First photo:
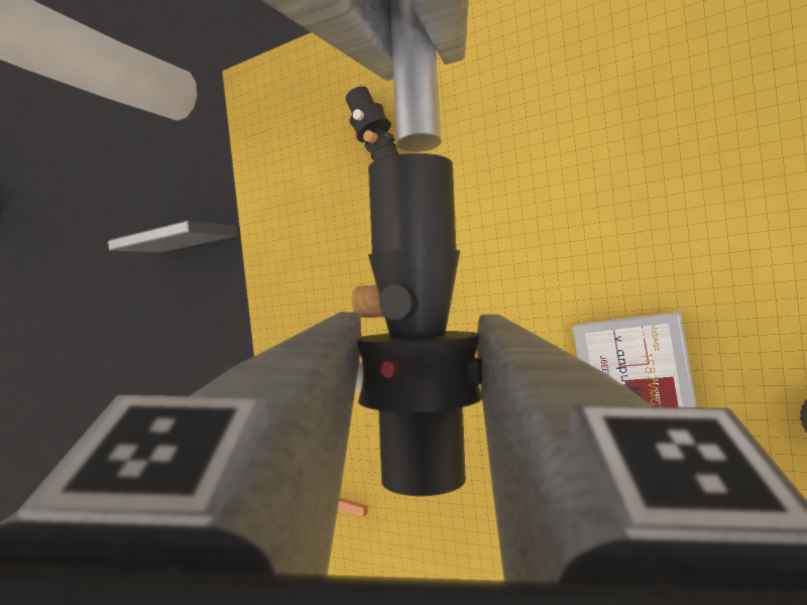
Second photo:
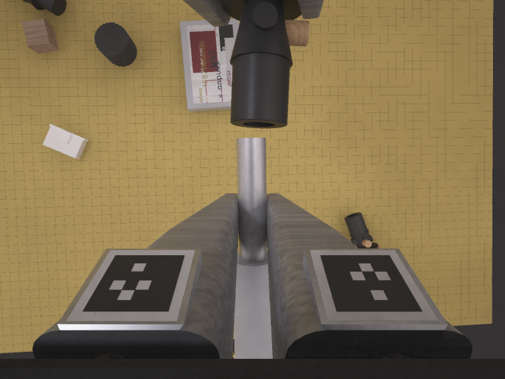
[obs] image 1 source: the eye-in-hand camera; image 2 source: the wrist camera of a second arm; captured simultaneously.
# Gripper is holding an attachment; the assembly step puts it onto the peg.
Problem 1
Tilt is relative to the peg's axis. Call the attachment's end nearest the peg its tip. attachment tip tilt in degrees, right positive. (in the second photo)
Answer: -3
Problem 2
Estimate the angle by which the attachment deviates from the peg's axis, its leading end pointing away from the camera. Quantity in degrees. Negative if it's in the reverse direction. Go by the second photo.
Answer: -6
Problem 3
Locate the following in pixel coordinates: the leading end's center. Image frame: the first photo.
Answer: [410, 164]
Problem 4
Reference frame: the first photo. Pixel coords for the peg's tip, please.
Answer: [419, 143]
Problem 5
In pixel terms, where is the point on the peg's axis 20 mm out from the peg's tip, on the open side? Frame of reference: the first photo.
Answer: [424, 237]
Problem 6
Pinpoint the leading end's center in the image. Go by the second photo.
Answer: [258, 124]
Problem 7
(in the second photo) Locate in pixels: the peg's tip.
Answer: [251, 137]
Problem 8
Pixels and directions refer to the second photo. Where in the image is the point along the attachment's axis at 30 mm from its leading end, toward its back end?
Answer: [262, 25]
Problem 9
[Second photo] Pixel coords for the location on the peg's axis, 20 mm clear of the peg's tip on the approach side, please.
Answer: [250, 70]
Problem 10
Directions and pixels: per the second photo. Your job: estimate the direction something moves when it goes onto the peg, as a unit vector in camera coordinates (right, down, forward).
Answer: [0.01, 0.99, 0.16]
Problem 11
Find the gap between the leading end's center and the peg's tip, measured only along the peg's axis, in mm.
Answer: 4 mm
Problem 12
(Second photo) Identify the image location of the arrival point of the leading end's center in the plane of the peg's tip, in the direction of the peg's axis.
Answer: [258, 137]
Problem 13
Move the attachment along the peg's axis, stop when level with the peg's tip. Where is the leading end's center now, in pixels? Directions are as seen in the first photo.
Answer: [409, 146]
